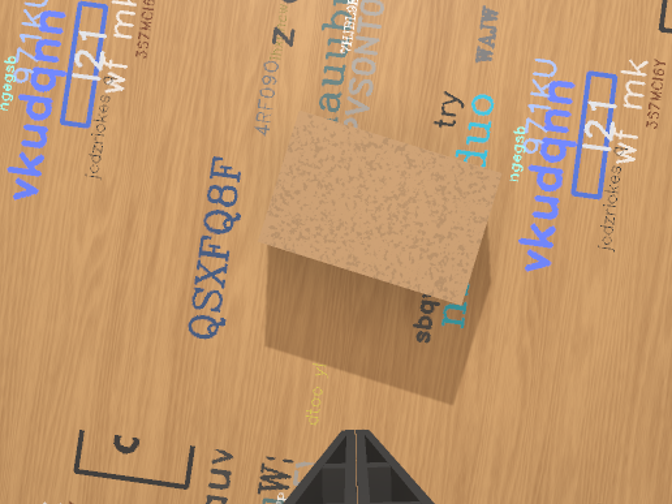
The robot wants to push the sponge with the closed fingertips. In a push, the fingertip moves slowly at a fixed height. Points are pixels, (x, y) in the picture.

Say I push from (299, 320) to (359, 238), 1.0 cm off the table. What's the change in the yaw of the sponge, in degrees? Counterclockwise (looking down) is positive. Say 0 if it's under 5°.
0
